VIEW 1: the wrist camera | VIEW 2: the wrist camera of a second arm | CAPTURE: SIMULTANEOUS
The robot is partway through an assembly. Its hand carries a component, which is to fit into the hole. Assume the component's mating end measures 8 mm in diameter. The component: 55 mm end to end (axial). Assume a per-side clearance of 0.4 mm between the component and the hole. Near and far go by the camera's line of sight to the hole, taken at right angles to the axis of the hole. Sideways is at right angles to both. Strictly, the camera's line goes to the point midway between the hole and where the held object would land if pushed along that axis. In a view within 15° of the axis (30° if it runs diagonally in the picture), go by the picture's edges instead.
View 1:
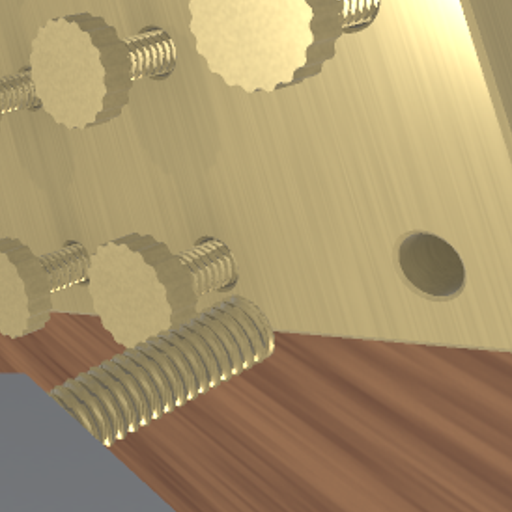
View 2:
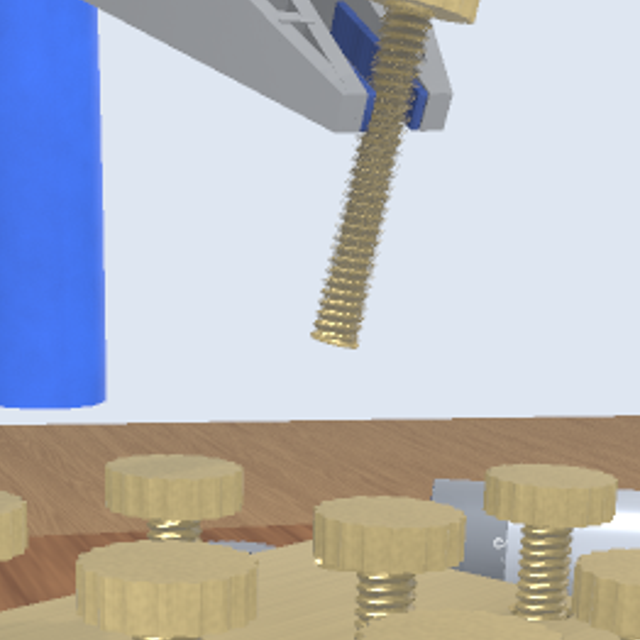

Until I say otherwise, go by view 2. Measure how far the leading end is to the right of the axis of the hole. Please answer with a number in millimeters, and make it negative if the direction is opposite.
-2.7
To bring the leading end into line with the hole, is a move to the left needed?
No
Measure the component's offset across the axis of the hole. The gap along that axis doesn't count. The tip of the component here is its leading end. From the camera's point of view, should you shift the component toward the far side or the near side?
The far side
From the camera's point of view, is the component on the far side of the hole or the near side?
The near side
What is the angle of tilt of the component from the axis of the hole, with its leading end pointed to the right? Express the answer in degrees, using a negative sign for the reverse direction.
-11
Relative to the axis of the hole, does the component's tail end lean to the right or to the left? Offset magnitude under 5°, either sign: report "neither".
Right
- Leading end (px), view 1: [250, 325]
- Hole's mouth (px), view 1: [427, 265]
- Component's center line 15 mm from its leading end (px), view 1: [149, 379]
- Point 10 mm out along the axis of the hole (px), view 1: [383, 287]
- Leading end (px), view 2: [334, 342]
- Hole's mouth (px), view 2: [343, 563]
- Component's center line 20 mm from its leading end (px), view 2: [363, 211]
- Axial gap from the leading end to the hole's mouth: 35.6 mm
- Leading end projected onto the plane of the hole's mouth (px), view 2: [326, 565]
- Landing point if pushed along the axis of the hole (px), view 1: [428, 243]
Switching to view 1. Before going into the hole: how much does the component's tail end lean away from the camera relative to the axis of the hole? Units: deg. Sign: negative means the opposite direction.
11
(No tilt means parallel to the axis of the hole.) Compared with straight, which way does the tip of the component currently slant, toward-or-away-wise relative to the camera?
Toward the camera
